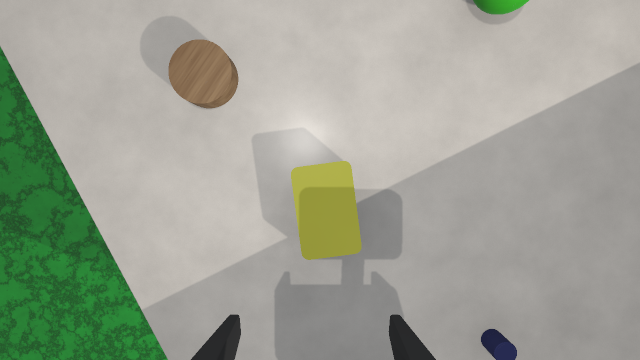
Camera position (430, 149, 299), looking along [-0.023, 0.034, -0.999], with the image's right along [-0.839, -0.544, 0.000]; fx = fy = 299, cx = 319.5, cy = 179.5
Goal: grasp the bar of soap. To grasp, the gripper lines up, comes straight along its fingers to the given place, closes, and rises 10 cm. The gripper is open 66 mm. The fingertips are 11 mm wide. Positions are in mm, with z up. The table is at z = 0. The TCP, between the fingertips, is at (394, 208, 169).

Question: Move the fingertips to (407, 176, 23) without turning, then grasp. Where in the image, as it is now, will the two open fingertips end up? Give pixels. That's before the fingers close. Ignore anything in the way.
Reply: (289, 206) and (360, 206)

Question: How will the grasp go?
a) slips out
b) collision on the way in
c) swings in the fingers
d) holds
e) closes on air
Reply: d

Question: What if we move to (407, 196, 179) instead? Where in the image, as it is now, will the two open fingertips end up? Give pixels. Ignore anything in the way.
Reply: (222, 295) and (384, 295)

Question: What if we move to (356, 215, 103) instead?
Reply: (310, 311) and (409, 311)

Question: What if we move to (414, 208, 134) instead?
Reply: (227, 273) and (346, 273)

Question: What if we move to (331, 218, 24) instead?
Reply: (333, 287) and (404, 287)

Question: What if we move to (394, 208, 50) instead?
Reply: (277, 250) and (356, 250)

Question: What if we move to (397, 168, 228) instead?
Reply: (255, 309) and (527, 309)

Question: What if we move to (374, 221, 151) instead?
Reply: (269, 348) and (400, 348)
